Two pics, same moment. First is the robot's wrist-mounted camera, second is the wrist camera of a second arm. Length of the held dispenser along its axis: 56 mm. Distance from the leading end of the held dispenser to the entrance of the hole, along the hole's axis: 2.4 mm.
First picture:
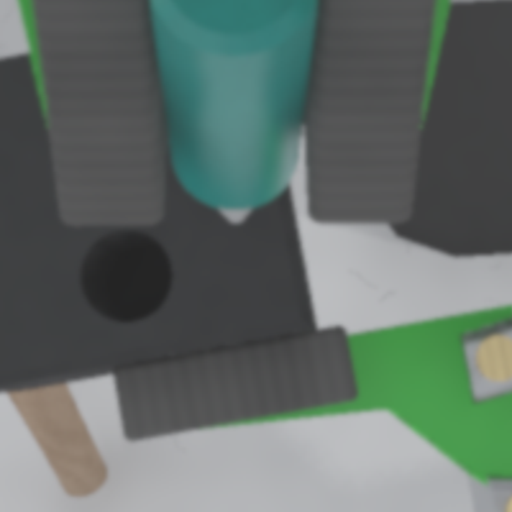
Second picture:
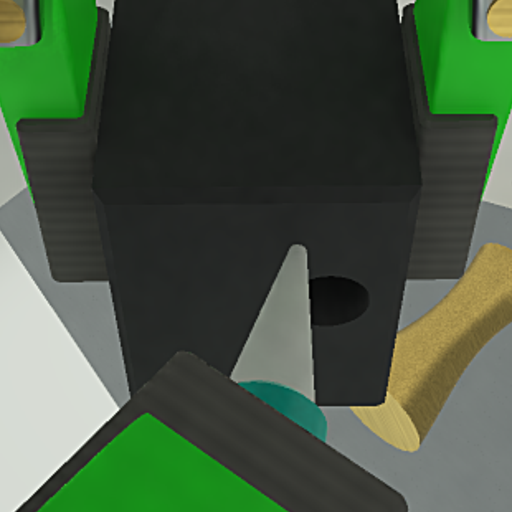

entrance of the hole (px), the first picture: (126, 275)

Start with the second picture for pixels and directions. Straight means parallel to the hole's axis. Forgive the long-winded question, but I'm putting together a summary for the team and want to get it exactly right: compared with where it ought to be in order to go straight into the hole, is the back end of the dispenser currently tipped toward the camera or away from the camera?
Toward
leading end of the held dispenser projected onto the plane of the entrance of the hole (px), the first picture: (237, 216)
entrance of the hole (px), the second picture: (328, 301)
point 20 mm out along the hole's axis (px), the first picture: (96, 264)
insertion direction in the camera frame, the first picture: [0.07, 0.08, 0.99]
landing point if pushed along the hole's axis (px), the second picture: (297, 231)
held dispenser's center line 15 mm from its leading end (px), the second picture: (275, 370)
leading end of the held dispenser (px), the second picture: (298, 250)
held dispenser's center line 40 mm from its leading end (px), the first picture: (234, 64)

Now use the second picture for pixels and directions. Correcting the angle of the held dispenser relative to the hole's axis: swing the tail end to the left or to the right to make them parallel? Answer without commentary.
right
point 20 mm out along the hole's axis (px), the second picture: (338, 468)
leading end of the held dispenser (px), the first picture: (235, 214)

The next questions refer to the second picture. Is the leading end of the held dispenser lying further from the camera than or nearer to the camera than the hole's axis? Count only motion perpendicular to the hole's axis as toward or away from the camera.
nearer

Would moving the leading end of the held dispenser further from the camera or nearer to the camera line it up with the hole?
further
